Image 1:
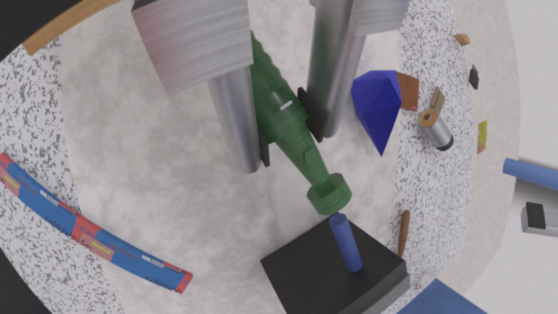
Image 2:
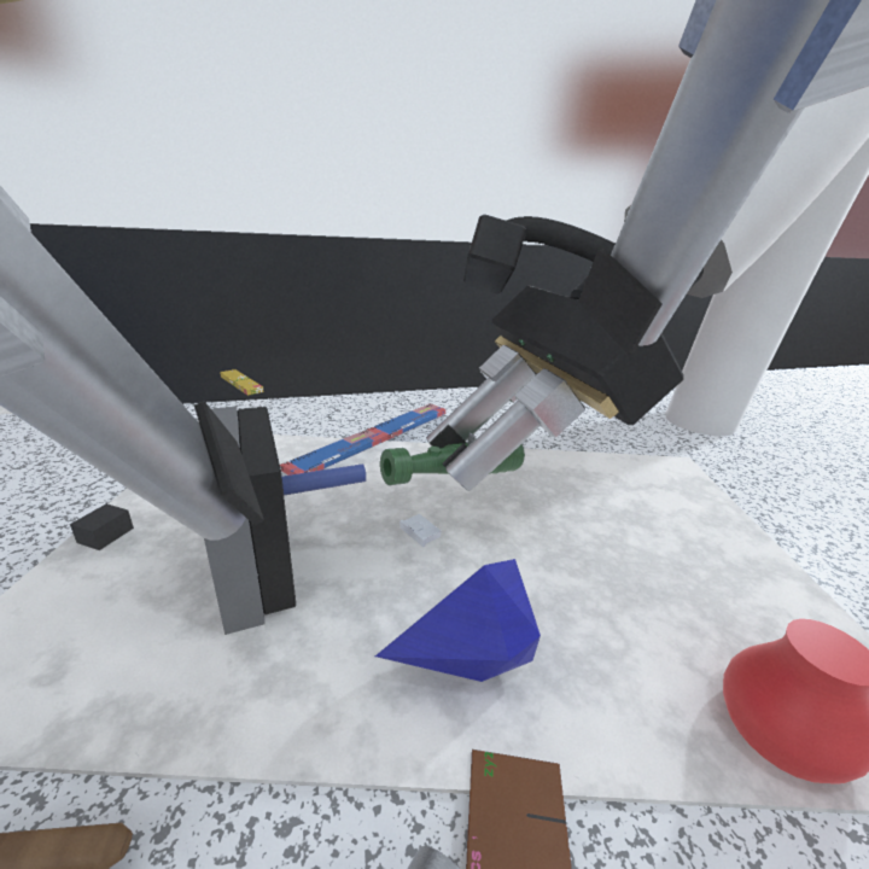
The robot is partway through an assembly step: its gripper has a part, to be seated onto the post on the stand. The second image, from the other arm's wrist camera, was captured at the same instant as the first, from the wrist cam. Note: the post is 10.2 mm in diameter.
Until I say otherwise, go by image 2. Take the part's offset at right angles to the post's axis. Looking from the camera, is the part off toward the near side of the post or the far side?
Near side
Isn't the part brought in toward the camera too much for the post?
Yes
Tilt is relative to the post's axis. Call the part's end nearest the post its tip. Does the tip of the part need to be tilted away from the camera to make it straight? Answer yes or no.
yes
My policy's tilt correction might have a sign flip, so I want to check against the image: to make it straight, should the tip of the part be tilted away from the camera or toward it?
The tip should be tilted away from the camera.
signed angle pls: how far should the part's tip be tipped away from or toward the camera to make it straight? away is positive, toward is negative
+10°
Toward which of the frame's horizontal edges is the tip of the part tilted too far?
Toward the top edge
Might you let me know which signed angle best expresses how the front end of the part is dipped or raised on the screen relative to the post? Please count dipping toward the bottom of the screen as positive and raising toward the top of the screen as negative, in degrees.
-3°
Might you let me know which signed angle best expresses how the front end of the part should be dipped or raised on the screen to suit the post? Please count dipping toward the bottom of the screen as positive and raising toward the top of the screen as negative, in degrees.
+3°
